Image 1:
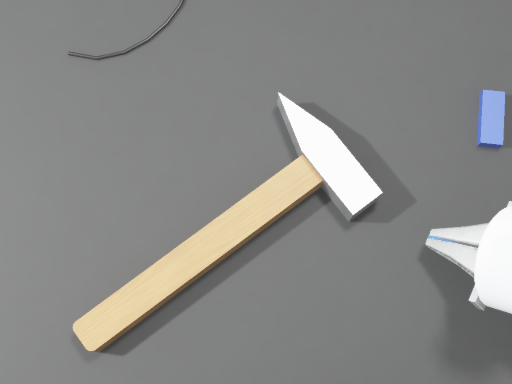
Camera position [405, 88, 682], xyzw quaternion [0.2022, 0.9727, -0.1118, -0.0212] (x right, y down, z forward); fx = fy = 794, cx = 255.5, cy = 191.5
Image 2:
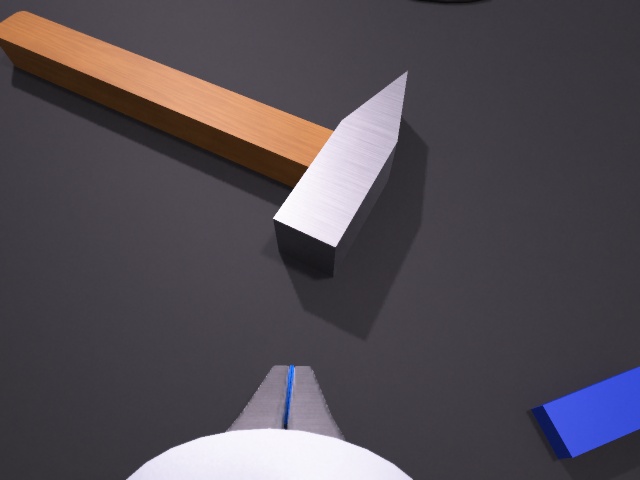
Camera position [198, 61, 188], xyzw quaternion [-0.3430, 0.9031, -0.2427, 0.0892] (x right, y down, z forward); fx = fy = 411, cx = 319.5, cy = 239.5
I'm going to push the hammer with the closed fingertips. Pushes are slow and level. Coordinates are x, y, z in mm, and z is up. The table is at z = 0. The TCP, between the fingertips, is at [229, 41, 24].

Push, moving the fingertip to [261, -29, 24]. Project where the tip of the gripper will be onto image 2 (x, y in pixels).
[343, 213]

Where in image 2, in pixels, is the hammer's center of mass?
[324, 166]

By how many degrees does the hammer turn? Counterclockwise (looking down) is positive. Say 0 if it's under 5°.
7

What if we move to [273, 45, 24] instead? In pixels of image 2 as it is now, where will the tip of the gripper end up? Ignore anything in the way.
[208, 307]

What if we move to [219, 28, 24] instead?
[334, 363]
